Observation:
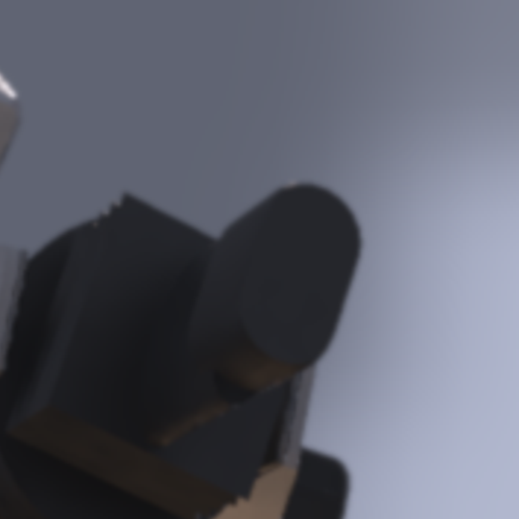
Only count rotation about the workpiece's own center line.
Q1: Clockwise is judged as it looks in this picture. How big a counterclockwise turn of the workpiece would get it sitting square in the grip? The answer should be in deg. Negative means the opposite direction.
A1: 8.3
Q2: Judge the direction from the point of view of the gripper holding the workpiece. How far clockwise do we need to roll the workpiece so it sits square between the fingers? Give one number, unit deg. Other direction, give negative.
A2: 8.3
